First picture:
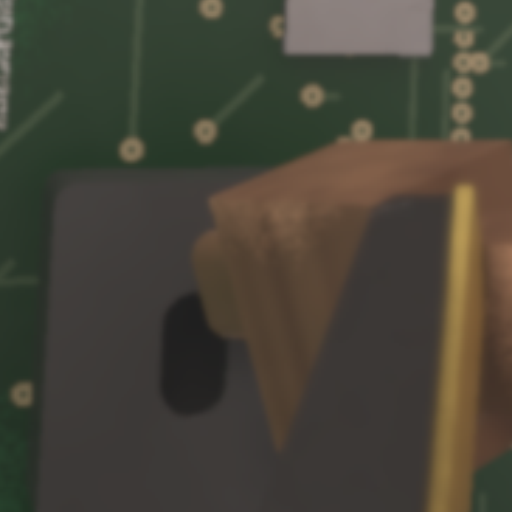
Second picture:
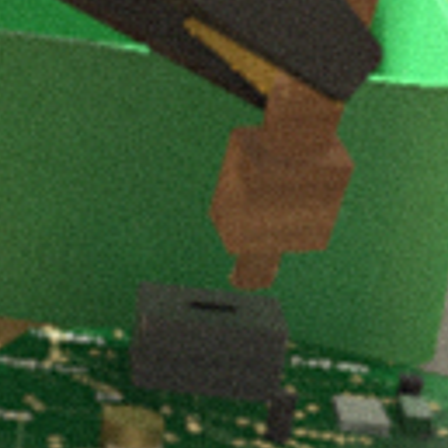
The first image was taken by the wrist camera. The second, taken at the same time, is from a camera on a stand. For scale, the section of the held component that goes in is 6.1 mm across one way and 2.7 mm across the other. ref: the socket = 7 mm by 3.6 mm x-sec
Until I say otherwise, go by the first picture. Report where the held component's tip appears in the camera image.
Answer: [219, 282]
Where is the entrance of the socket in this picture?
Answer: [194, 354]
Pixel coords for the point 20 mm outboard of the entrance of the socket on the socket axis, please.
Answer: [251, 423]
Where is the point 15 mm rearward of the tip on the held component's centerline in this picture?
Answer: [375, 297]
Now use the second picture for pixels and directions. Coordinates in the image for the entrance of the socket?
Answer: [212, 306]
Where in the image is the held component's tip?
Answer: [251, 283]
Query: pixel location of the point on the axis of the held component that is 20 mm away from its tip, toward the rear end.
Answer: [286, 168]
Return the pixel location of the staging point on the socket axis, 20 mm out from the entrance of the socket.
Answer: [234, 167]
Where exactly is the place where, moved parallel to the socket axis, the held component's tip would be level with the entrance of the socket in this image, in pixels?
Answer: [246, 311]
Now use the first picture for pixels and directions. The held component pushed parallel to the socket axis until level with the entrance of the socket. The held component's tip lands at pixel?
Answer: [208, 273]
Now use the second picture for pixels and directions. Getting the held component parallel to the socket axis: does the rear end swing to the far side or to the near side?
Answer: Far side
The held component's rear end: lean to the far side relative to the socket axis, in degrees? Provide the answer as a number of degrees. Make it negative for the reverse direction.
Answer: -22
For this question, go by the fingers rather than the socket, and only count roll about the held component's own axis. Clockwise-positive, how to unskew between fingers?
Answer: +20°
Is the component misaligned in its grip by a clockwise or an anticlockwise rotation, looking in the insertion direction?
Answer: Anticlockwise
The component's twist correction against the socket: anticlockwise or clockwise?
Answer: The twist correction is clockwise.
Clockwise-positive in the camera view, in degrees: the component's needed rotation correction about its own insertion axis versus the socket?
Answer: 19°
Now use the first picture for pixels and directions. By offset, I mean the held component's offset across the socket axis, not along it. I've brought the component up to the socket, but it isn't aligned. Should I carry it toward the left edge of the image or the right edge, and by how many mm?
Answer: The left edge, 1 mm
